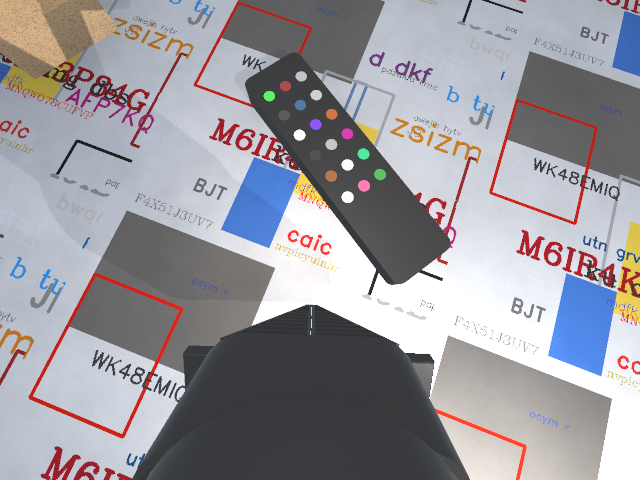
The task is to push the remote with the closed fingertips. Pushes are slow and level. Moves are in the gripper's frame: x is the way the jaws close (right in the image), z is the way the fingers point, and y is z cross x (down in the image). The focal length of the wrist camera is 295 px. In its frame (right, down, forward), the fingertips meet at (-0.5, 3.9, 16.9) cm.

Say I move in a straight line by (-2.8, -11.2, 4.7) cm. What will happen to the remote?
It slides, and turns clockwise by about 10° (seen from above).

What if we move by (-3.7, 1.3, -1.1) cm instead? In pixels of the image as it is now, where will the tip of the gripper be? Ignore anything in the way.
(242, 336)

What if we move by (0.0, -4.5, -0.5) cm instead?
(315, 232)
